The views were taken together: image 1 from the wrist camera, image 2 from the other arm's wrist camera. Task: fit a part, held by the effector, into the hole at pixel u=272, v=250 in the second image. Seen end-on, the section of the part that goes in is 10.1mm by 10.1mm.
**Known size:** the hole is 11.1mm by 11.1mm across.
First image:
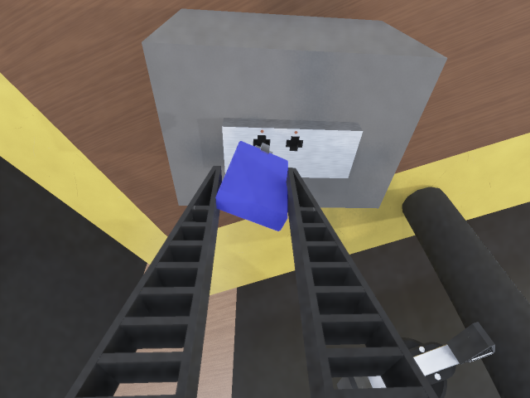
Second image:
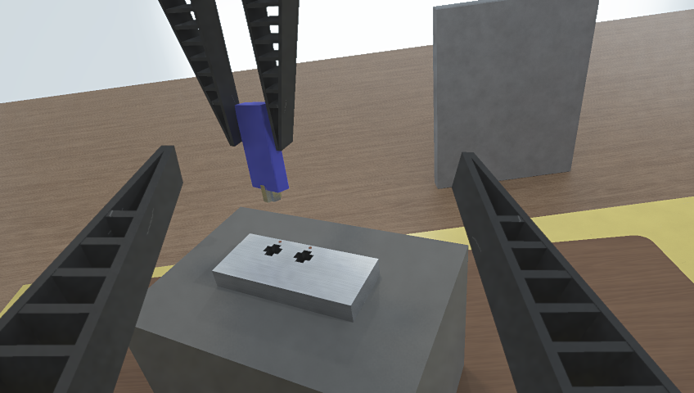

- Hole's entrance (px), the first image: [261, 142]
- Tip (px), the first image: [262, 151]
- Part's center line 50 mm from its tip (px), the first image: [252, 201]
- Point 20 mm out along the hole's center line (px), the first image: [262, 160]
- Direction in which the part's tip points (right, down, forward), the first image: [0.06, -0.54, 0.84]
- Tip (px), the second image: [272, 199]
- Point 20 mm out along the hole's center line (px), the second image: [266, 223]
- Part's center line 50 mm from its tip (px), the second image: [255, 115]
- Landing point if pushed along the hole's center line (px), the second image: [282, 238]
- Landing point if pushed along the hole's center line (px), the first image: [261, 126]
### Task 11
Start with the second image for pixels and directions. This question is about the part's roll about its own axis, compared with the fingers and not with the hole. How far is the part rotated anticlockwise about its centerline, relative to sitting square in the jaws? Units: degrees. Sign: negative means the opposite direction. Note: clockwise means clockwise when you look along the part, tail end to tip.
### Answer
-20.1
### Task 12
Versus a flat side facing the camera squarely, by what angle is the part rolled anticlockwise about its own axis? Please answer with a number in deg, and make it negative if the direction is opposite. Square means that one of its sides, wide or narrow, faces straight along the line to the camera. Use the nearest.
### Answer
31.5
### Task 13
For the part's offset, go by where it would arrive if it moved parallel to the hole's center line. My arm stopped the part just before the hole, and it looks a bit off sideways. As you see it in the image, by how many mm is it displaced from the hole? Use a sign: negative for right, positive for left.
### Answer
-7.2 mm
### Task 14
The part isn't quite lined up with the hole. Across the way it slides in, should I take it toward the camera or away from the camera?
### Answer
toward
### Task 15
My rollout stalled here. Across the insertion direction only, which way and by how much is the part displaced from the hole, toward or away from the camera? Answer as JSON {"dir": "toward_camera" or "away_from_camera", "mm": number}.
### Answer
{"dir": "away_from_camera", "mm": 9.2}
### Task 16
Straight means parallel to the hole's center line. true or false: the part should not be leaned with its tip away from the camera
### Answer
false
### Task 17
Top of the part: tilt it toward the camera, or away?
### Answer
Toward
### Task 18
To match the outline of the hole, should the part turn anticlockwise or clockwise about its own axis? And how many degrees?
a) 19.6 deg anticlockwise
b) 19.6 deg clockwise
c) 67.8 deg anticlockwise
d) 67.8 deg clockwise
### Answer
a
